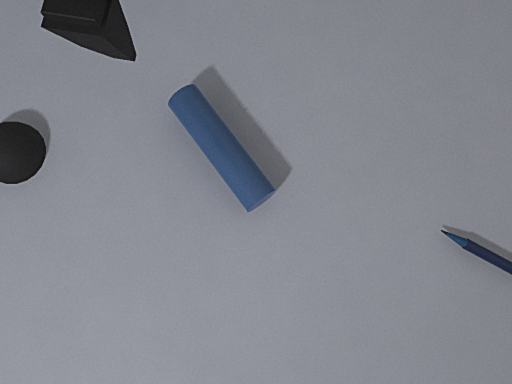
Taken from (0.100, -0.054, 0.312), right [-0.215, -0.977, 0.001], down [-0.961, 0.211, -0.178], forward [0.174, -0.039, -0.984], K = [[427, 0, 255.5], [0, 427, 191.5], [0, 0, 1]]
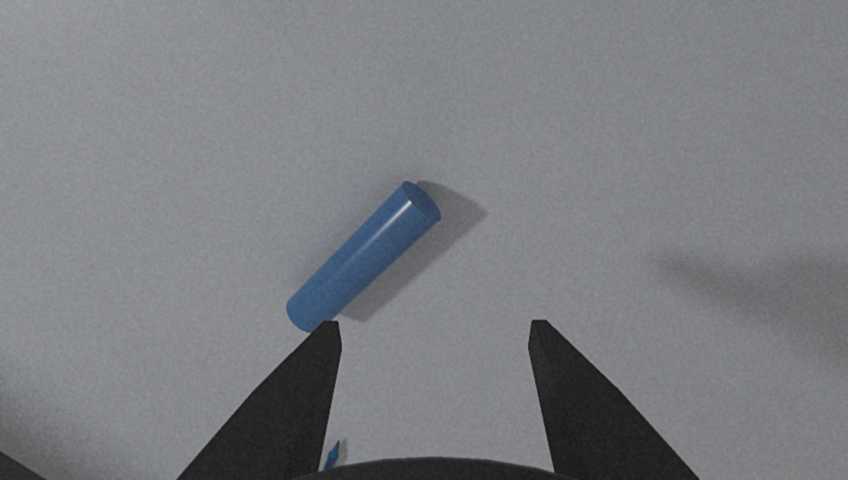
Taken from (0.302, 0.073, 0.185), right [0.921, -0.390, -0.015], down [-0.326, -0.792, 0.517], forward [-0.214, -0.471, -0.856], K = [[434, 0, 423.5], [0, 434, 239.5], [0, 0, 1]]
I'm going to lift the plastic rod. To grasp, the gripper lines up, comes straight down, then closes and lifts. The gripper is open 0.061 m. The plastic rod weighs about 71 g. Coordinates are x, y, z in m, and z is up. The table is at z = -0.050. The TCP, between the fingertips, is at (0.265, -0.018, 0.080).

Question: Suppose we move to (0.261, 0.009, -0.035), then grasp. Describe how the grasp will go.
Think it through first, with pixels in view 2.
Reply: Open fingertips: (348, 146) and (465, 144)
Their height above the table: 0.015 m
Way in: clear.
Between the pads: nothing. They close 0.016 m to the side of it.
Answer: The fingers miss it, and close on air.

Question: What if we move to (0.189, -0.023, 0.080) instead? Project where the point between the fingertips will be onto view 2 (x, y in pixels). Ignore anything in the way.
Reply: (247, 401)

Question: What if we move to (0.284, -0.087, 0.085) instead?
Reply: (550, 455)

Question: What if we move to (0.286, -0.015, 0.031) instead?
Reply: (477, 228)

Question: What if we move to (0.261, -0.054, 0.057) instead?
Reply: (458, 357)
